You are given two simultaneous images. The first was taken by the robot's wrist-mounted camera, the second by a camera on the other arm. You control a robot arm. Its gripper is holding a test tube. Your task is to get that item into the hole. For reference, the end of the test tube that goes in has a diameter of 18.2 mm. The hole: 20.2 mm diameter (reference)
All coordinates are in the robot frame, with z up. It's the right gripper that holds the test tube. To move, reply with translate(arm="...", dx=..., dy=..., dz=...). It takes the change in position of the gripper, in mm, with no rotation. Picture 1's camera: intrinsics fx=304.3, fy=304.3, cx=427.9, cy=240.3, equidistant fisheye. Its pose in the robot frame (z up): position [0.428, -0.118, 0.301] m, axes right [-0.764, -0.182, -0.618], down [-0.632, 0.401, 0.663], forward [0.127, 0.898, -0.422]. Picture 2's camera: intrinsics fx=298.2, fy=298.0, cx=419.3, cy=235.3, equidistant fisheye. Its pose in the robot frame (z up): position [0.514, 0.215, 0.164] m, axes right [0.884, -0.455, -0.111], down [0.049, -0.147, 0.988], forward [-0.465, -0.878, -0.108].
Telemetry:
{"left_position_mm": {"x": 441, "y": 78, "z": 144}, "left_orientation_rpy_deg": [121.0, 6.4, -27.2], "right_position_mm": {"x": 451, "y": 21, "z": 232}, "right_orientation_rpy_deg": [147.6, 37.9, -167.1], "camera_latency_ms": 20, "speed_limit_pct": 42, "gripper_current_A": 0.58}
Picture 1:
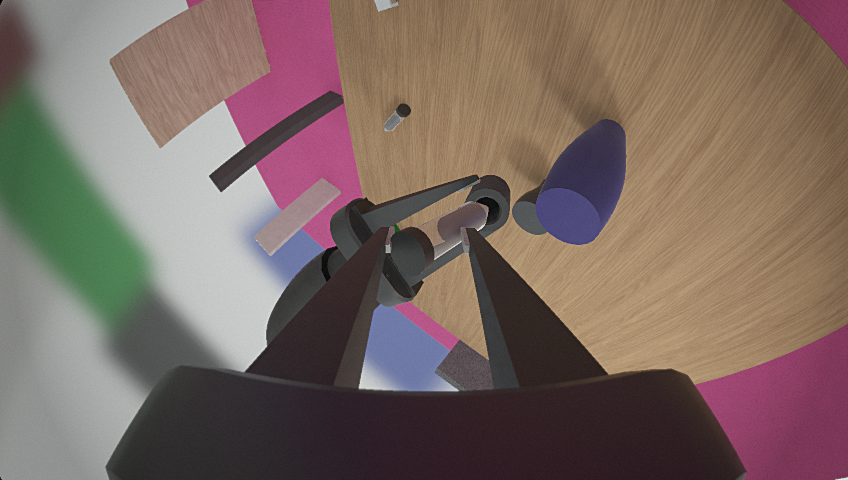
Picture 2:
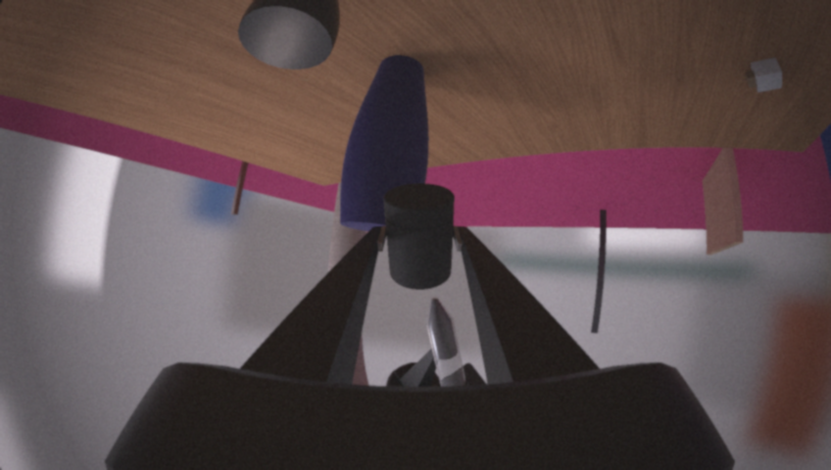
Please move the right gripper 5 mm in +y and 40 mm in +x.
translate(arm="right", dx=40, dy=5, dz=0)
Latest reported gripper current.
0.58 A
